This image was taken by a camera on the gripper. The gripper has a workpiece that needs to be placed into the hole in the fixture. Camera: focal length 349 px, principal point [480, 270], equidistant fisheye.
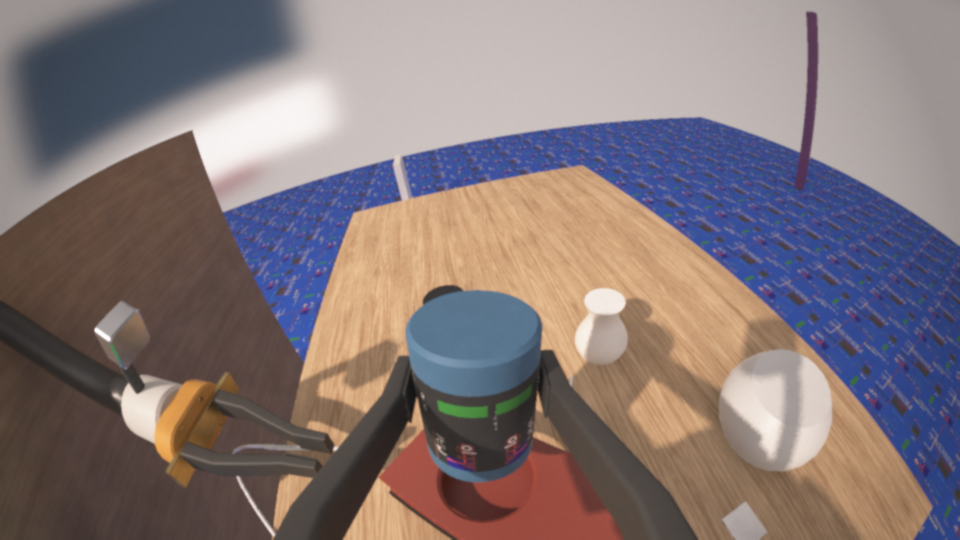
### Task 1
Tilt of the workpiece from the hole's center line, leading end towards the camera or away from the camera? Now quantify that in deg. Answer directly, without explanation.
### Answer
Towards, 7°

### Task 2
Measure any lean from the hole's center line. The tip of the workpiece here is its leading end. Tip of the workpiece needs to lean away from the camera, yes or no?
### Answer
Yes

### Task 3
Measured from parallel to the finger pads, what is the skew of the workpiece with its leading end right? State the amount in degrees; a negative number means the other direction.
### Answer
0

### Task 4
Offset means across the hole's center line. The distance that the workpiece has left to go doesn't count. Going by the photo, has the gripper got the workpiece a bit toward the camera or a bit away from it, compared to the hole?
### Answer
A bit away from the camera, 2.6 mm.

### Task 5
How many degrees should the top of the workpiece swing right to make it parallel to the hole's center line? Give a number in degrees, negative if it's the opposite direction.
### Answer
-9

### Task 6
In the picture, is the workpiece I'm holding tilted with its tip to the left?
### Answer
Yes

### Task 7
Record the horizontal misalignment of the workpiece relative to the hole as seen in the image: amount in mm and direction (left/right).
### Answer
3.7 mm right
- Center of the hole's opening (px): [485, 476]
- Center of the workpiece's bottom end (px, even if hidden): [480, 441]
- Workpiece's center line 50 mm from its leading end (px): [476, 374]
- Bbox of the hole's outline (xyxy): [439, 437, 533, 519]
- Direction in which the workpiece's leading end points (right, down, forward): [0.03, 0.91, 0.41]
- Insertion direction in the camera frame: [0.15, 0.82, 0.54]
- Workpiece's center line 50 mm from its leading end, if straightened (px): [462, 388]
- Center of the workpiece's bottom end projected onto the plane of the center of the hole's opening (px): [490, 471]
